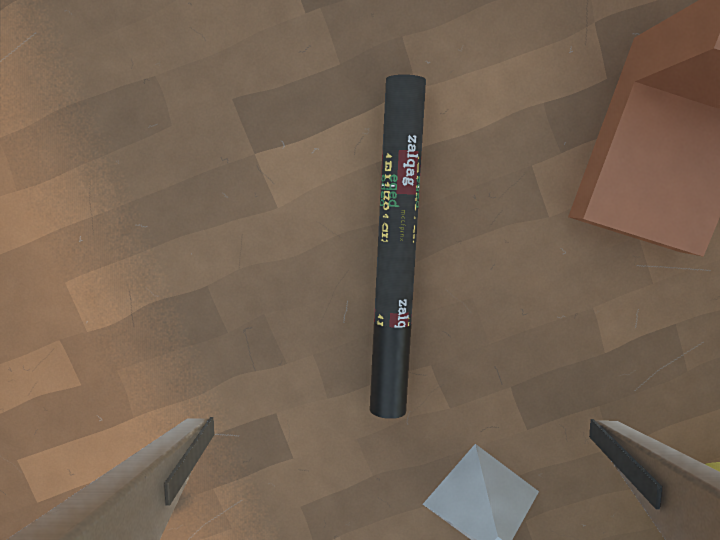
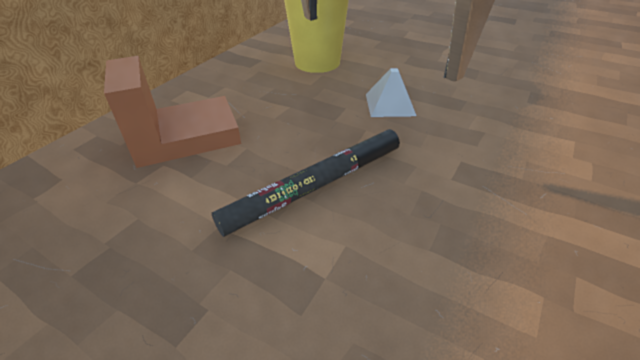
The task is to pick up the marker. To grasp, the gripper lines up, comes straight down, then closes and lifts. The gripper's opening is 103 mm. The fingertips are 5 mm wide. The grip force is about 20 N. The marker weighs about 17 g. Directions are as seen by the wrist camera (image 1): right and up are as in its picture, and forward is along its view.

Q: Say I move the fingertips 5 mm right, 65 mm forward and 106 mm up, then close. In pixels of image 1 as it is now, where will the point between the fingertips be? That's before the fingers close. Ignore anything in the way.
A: (399, 114)

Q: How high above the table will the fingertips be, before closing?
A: 8 mm

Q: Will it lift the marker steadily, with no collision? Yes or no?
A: Yes
